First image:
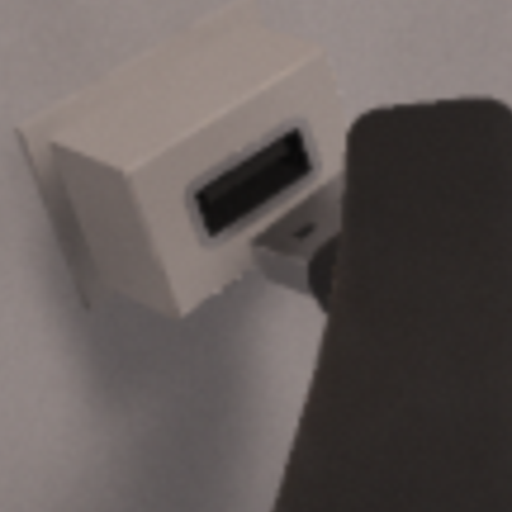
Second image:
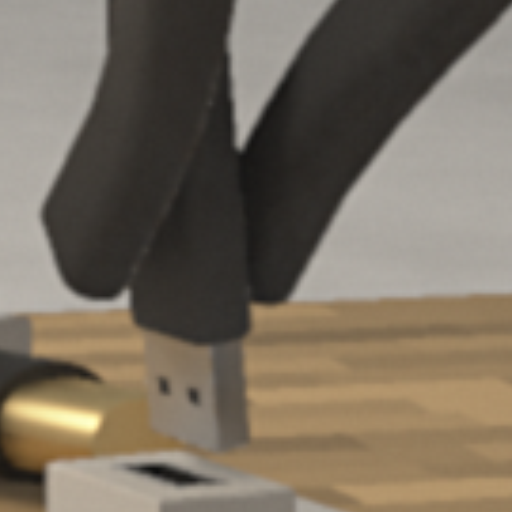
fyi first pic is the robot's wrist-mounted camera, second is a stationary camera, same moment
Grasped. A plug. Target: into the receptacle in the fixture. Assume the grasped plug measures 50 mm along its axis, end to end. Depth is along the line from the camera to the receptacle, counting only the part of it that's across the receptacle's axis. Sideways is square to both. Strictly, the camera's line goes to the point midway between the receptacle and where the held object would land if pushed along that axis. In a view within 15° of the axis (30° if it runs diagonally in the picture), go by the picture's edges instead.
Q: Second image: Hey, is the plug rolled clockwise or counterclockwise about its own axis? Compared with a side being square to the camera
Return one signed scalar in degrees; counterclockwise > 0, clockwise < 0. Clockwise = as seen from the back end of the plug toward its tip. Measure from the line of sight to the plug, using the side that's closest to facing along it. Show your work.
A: Across its tip, its midline runs from (183, 442) to (218, 432)
Square to the camera, that would run from (179, 438) to (222, 435)
So it's rolled about 35° counterclockwise
Final answer: 35
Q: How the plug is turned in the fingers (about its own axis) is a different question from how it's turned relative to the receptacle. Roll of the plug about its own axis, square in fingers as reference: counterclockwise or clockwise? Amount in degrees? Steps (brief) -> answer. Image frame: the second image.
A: Across its tip, its midline runs from (183, 442) to (218, 432)
Square in the fingers, that would run from (181, 441) to (220, 433)
So it's rolled about 12° counterclockwise
Final answer: counterclockwise, 12°
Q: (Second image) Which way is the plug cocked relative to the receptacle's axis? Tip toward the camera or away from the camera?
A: away
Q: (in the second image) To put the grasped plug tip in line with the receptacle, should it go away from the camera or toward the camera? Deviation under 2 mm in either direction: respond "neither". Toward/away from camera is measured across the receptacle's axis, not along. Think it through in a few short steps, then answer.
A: The second image: tip at (200, 437), receptacle at (169, 474)
The first image: tip at (306, 223), receptacle at (254, 181)
Let g be the gap along the axis, d the offset away from the second image's camera, and s the offset to the right in the second image
s ≈ 3.2 mm
In the second image it looks 4.0 mm out along the axis: 0.98 g + 0.19 d = 4.0
In the first image it looks 5.8 mm out along the axis: 0.63 g + 0.74 d + 0.23 s = 5.8
Solving: g = 3.3 mm, d = 4.0 mm
Final answer: toward
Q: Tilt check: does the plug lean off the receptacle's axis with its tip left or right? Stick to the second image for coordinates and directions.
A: right
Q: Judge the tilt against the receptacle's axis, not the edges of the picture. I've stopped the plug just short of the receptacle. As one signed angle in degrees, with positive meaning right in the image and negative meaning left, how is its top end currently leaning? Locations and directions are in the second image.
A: -5°
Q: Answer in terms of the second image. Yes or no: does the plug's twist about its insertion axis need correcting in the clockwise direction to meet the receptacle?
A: Yes
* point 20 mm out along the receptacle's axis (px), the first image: (394, 236)
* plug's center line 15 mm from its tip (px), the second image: (189, 301)
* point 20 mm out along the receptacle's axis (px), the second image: (170, 286)
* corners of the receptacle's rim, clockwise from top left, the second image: (119, 466), (160, 462), (221, 482), (178, 487)
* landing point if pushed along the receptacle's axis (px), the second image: (200, 467)
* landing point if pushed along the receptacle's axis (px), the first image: (284, 215)
